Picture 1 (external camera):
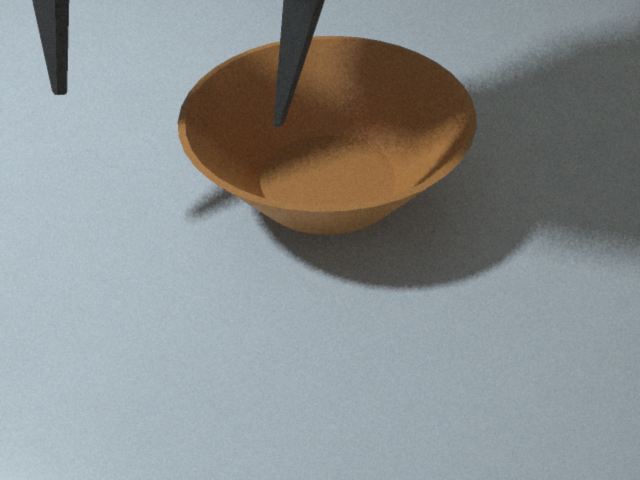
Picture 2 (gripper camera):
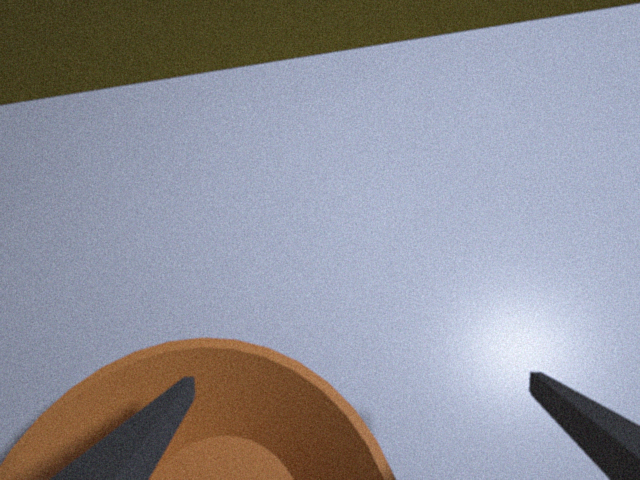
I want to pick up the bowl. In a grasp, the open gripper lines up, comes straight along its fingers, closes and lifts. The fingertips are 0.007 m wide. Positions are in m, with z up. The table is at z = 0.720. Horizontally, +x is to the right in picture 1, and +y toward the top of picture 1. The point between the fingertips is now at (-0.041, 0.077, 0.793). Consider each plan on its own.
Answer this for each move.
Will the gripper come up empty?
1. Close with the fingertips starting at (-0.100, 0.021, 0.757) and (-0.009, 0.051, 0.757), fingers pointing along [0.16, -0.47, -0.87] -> Yes.
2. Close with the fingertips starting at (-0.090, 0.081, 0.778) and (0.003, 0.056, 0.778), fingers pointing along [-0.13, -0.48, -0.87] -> Yes.
